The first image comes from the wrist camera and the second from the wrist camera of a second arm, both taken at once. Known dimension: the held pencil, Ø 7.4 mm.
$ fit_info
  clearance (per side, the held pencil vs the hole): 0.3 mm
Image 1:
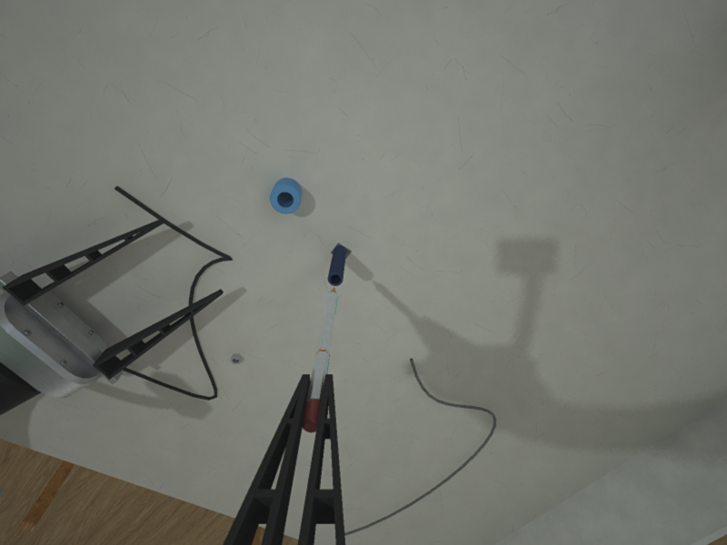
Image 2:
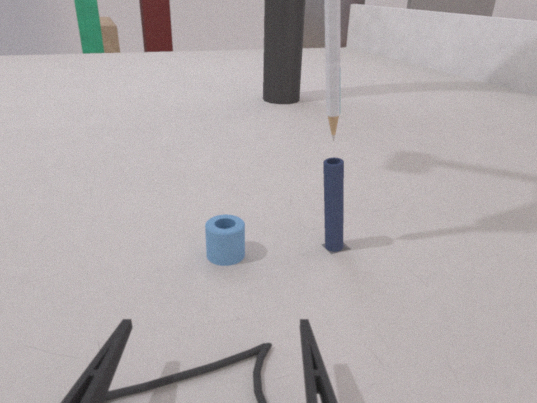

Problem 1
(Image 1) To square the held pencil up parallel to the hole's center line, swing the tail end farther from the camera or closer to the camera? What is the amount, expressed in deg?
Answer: 0°
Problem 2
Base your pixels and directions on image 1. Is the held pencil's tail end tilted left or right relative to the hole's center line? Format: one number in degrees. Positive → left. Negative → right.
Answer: 0
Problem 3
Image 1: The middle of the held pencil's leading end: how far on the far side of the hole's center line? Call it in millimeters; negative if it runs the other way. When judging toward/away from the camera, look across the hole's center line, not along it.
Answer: 0.1
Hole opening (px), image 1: [335, 279]
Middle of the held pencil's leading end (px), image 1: [334, 286]
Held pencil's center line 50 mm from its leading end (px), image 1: [328, 323]
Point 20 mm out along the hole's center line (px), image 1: [333, 291]
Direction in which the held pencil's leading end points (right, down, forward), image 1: [0.00, -0.40, 0.92]
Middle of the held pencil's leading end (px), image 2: [333, 140]
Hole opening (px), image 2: [333, 161]
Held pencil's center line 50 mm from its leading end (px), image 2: [332, 47]
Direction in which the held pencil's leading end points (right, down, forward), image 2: [0.08, 0.86, 0.50]
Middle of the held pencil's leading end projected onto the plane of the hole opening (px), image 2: [333, 161]
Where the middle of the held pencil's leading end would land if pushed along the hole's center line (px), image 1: [335, 279]
